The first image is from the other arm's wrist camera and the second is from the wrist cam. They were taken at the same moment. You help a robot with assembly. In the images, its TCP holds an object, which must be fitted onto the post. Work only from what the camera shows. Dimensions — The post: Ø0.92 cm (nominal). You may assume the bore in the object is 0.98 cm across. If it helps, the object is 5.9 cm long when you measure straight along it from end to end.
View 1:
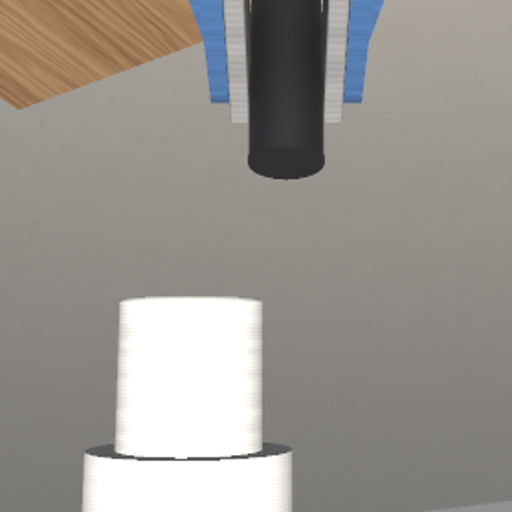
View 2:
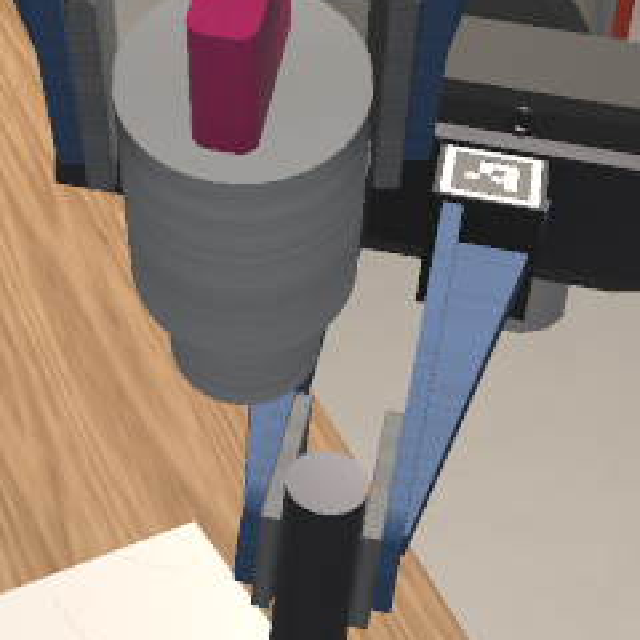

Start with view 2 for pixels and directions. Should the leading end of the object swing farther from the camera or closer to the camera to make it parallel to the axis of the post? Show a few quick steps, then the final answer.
If it were straight, the object would be seen about 47° from end-on
It's seen about 30° from end-on
Its tail end leans 47 - 30 = 17° closer to the camera, so its leading end points farther from the camera
So: closer
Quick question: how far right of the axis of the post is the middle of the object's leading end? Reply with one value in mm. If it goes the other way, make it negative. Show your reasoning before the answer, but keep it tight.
Leading end at (245,339), post at (326,481)
Gap along the axis ≈ 17.4 mm
Pushed straight on, it lands at (236,453)
Its miss has a component of 92.6 px left
Scale that way ≈ 8.99 px/mm
Offset = 92.6 / 8.99 = 10.3 mm
So: -10.3
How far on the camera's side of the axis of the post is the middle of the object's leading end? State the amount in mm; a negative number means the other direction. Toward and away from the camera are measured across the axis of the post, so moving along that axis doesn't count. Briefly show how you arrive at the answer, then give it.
View 2: leading end at (245,339), post at (326,481)
View 1: leading end at (191,299), post at (286,163)
Let g be the gap along the axis, d the offset away from view 2's camera, and s the offset to the right in view 2
s ≈ -10.3 mm
In view 2 it looks 13.4 mm out along the axis: 0.67 g + 0.74 d + 0.03 s = 13.4
In view 1 it looks 15.1 mm out along the axis: 0.9 g - 0.42 d - 0.05 s = 15.1
Solving: g = 17.5 mm, d = 2.7 mm
So: -2.7
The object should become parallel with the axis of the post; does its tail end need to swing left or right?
right
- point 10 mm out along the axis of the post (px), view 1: (286,241)
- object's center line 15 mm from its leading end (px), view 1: (189,440)
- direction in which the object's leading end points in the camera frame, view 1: [0.00, -0.97, 0.24]
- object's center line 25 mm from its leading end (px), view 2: (243,205)
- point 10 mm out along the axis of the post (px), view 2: (334,417)
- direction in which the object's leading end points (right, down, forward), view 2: [0.01, 0.63, 0.78]
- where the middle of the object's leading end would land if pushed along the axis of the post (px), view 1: (198,158)
